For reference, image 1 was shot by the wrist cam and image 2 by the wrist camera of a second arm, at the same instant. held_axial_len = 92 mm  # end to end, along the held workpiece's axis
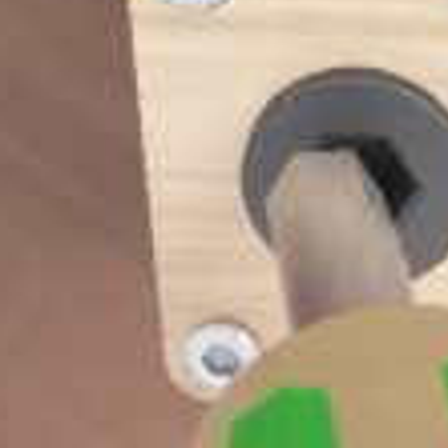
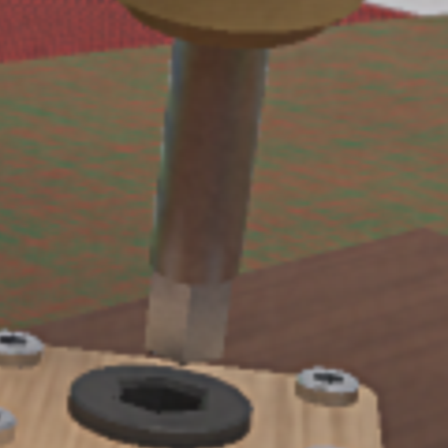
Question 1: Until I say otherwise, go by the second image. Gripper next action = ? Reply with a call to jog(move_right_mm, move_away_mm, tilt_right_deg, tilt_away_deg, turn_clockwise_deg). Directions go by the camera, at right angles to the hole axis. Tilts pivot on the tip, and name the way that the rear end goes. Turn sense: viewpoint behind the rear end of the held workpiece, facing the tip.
jog(-1.8, -2.0, 0, 13, 0)
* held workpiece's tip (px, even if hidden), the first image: (323, 196)
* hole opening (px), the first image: (356, 189)
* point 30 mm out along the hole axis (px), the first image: (309, 382)
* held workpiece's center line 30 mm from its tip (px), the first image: (373, 394)
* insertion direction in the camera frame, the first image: [0.06, -0.60, 0.80]
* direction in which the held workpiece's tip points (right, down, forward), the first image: [-0.17, -0.59, 0.79]
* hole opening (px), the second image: (161, 394)
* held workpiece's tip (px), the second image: (184, 345)
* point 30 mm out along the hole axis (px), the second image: (194, 111)
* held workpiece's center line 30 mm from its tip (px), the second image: (216, 82)
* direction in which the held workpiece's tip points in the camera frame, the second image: [-0.04, 0.82, 0.57]
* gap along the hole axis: 4.9 mm
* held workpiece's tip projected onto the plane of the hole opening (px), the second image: (178, 390)
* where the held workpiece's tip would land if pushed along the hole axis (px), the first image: (331, 169)

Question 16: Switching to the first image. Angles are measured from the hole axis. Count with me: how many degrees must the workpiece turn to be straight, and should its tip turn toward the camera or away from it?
4 degrees, toward the camera.
